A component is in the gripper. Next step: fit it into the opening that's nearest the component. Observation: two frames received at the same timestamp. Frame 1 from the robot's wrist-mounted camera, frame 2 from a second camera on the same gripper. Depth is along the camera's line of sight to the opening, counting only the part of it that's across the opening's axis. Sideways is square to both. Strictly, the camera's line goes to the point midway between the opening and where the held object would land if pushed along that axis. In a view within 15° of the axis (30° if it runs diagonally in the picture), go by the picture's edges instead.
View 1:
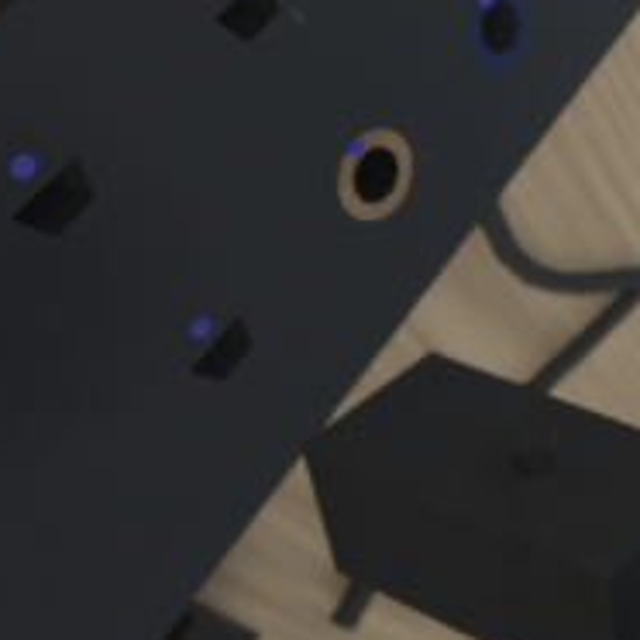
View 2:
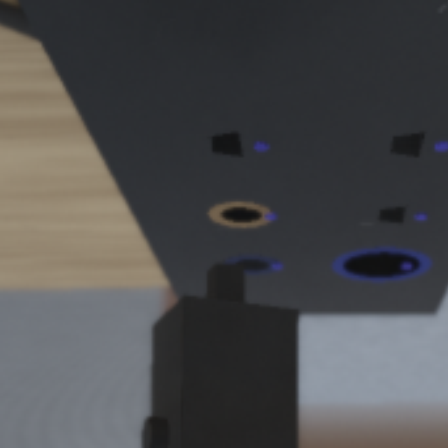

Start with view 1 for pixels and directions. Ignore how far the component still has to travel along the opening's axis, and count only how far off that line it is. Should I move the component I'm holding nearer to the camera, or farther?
I should move it farther.
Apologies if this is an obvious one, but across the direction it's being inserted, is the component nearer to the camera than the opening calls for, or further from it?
nearer
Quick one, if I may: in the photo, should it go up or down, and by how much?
Up, 3.5 mm
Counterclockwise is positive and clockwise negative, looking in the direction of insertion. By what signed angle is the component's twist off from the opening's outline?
-24°
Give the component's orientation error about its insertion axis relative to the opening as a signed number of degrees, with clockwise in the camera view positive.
24°
